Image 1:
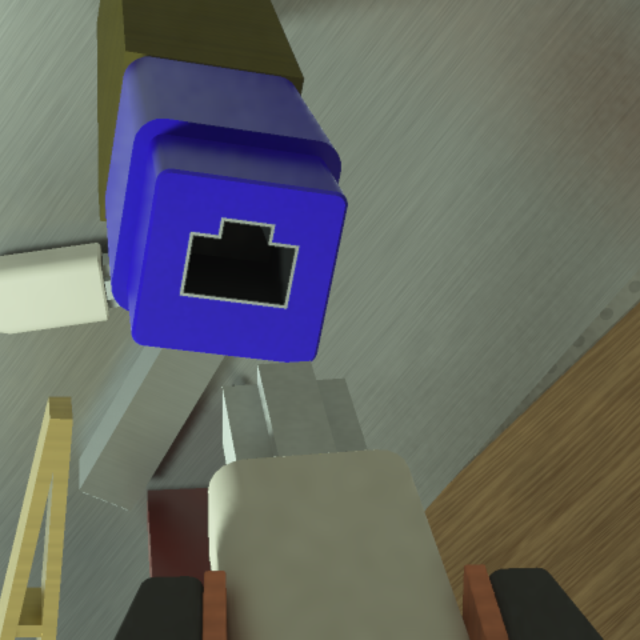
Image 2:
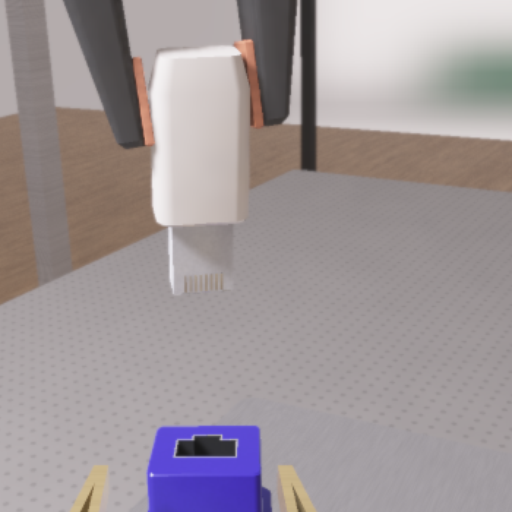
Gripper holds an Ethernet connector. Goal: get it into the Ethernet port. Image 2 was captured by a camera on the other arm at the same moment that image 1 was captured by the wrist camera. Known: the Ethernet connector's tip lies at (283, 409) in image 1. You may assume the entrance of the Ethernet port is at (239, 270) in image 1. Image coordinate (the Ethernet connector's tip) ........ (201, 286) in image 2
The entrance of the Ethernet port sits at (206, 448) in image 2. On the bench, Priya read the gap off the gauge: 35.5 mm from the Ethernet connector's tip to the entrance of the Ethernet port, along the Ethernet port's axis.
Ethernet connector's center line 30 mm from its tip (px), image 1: (338, 634)
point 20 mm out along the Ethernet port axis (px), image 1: (259, 335)
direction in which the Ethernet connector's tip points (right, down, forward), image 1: [-0.13, -0.48, 0.87]
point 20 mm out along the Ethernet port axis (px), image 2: (202, 358)
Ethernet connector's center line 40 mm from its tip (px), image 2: (198, 81)
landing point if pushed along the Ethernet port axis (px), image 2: (208, 450)
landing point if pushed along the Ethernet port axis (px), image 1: (241, 279)

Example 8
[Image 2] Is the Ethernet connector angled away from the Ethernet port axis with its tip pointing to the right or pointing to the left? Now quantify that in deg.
left, 1 degree

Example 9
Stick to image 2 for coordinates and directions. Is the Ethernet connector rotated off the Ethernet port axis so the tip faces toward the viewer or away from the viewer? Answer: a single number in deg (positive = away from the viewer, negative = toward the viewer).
9

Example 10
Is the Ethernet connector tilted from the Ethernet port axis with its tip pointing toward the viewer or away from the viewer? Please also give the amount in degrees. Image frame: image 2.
away, 9 degrees

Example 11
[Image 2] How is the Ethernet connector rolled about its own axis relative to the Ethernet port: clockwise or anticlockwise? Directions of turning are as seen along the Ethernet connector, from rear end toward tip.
anticlockwise

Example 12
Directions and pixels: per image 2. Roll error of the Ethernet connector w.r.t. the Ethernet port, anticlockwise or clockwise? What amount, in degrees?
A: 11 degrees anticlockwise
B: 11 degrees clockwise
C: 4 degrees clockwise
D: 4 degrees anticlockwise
A

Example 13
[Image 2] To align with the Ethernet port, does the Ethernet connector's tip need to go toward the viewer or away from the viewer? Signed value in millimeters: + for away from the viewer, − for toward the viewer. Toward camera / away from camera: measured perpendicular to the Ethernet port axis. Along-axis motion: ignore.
1.1

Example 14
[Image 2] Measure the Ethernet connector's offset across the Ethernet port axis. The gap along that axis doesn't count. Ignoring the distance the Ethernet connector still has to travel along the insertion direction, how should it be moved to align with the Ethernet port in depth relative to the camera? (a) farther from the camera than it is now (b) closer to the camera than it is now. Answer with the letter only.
a

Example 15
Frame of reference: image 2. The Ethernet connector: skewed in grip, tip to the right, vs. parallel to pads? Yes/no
no
